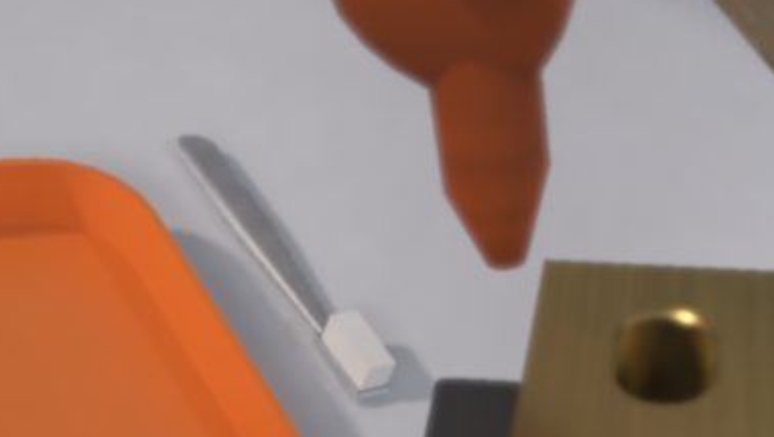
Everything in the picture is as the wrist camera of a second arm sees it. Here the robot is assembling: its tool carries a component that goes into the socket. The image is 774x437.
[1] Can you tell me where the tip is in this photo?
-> (507, 256)
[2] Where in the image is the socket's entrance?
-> (665, 355)
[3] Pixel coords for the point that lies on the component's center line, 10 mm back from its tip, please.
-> (491, 122)
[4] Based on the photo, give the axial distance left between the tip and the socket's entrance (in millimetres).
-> 8.0 mm
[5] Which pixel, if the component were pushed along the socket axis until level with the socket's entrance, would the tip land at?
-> (512, 344)
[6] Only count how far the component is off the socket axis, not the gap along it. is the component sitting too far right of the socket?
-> no
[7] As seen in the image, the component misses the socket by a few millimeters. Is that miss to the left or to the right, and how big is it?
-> To the left, 11.9 mm
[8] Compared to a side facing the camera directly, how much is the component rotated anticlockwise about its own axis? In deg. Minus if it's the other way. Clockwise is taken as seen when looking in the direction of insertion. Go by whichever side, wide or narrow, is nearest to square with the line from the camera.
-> -11
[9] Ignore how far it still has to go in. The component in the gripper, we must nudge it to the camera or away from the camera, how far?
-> To the camera, 1.3 mm.
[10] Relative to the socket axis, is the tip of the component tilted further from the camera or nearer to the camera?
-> Nearer
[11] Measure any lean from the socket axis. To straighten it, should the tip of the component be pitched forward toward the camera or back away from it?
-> The tip should be pitched back away from the camera.
